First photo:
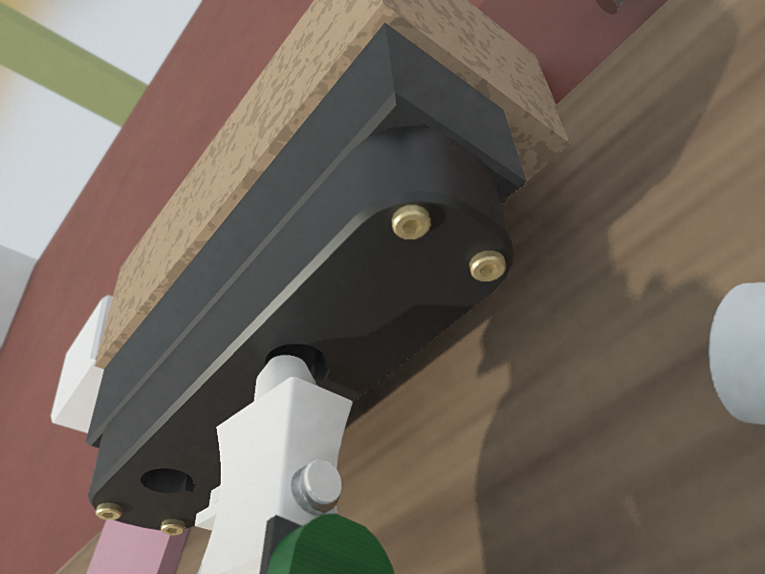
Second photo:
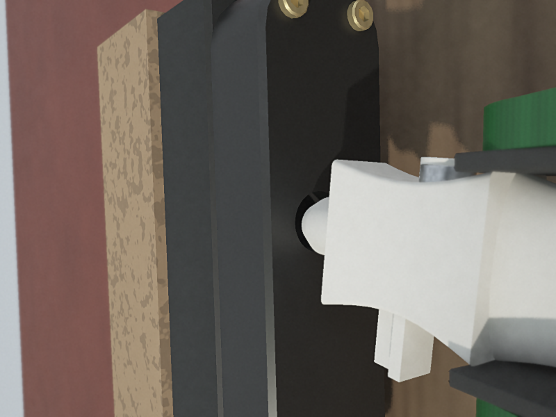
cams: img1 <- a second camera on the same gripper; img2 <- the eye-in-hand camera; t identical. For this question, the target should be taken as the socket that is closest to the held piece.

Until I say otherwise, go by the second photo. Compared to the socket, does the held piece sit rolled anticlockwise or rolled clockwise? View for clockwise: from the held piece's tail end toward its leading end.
clockwise

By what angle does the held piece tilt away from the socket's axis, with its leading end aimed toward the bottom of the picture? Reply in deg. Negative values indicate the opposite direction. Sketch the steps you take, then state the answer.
Leading end at (316, 223)
30 mm back along its center line: (503, 265)
If it were straight, that would be at (503, 238)
The difference has a component of 27.2 px toward the bottom of the picture
At about 9.75 px/mm, that's 27.2 / 9.75 = 2.8 mm
Its tail end leans asin(2.8 / 30) = 5° that way, so its leading end points toward the top of the picture
Answer: -5

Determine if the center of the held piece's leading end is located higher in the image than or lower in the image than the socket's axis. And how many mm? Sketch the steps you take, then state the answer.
Leading end at (316, 223), socket at (319, 221)
Gap along the axis ≈ 1.0 mm
Pushed straight in, it lands at (311, 222)
Its miss has a component of 1.7 px toward the bottom of the picture
Scale that way ≈ 6.56 px/mm
Offset = 1.7 / 6.56 = 0.3 mm
Answer: lower, 0.3 mm

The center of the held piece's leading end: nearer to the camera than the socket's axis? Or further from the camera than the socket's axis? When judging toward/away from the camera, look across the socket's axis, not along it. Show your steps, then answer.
The second photo: leading end at (316, 223), socket at (319, 221)
The first photo: leading end at (287, 365), socket at (295, 363)
Let g be the gap along the axis, d the offset away from the second photo's camera, and s the offset downward in the second photo
s ≈ 0.3 mm
In the second photo it looks -0.4 mm out along the axis: 0.64 g + 0.77 d = -0.4
In the first photo it looks -1.3 mm across the axis (right is positive): 0.76 d - 0.65 s = -1.3
Solving: g = 1.1 mm, d = -1.5 mm
Answer: nearer

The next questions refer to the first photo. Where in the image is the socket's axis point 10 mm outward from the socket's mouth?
(294, 419)

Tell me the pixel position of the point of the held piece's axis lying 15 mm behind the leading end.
(278, 458)

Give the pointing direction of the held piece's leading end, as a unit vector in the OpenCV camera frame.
[-0.01, -0.78, 0.63]

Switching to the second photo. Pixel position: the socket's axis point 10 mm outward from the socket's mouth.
(366, 225)

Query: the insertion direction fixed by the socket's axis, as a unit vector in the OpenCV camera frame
[-0.58, -0.03, 0.82]

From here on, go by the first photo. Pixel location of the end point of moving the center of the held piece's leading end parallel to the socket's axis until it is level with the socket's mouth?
(287, 359)

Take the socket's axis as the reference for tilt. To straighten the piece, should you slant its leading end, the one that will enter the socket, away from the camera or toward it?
away

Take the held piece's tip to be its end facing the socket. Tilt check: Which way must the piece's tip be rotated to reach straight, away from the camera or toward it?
The tip must be rotated 5° away from the camera.
